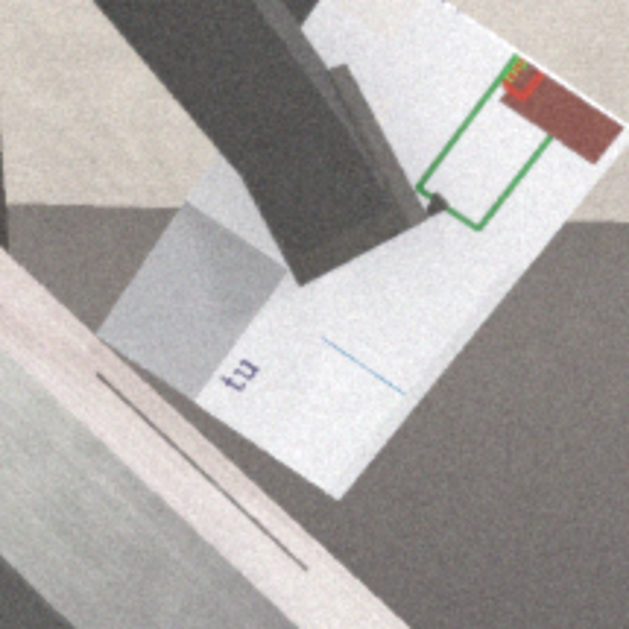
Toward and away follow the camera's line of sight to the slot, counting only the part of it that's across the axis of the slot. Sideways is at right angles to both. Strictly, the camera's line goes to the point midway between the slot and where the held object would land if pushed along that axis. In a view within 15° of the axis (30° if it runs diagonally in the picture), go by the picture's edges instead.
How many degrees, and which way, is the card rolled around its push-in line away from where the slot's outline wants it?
16° counterclockwise.
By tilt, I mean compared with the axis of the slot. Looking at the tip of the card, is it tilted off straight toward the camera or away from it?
Toward
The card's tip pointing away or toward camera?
toward
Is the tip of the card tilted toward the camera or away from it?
toward
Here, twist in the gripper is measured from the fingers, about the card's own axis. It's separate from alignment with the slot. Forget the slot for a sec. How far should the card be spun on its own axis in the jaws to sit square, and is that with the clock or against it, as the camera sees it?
16 degrees with the clock
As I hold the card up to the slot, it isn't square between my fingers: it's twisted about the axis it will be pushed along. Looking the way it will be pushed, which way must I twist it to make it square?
Clockwise
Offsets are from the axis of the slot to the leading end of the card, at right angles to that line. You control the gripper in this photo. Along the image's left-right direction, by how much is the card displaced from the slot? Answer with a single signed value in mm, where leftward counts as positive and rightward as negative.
+3.5 mm
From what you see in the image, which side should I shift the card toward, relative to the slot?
The right
